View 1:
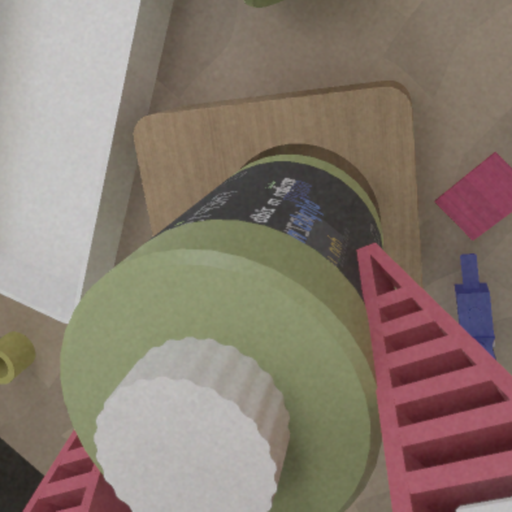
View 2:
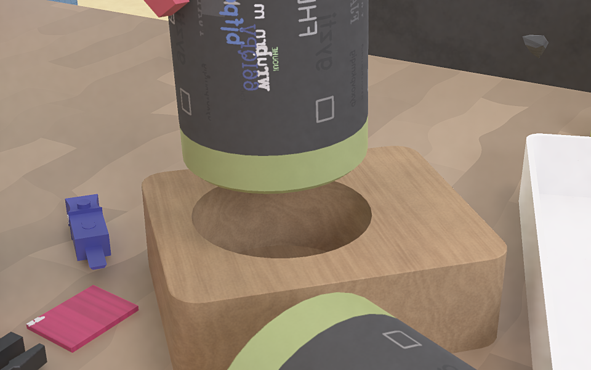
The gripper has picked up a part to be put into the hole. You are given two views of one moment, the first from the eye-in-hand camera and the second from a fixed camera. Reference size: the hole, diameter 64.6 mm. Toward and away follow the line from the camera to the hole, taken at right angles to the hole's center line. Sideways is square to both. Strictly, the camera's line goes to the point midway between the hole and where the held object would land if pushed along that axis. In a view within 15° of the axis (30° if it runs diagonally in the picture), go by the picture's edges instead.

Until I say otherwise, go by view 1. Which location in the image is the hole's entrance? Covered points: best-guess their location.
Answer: (299,222)
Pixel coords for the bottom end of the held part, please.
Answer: (292,240)
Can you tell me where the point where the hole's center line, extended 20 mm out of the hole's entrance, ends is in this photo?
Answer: (288,239)
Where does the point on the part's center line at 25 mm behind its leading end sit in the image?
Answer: (279,267)
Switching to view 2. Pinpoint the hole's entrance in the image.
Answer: (281,212)
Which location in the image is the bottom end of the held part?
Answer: (275,152)
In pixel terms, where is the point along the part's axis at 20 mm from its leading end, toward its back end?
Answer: (272,98)
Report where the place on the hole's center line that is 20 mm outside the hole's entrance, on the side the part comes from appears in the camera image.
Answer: (281,161)
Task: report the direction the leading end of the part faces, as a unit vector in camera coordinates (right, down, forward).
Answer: [0.04, 0.88, 0.47]
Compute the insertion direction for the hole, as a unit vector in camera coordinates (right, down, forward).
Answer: [0.00, 0.90, 0.45]
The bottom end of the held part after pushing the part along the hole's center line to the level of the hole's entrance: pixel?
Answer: (276,214)
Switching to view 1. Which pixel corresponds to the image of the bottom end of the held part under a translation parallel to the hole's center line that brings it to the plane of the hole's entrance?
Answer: (304,219)
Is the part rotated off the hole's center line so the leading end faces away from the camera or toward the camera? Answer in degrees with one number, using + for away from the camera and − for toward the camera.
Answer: 2
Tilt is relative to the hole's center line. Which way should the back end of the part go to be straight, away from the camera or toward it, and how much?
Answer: Away from the camera, 2 degrees.
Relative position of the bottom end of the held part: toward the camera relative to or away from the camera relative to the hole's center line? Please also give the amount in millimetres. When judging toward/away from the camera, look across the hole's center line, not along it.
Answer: toward, 2 mm
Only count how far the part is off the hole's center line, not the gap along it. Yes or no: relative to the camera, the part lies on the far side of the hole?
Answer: No
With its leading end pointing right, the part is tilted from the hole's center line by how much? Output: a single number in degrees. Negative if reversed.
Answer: -1
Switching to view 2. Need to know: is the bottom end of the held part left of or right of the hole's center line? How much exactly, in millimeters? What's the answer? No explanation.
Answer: left, 2 mm
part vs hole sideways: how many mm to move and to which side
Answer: 2 mm, right
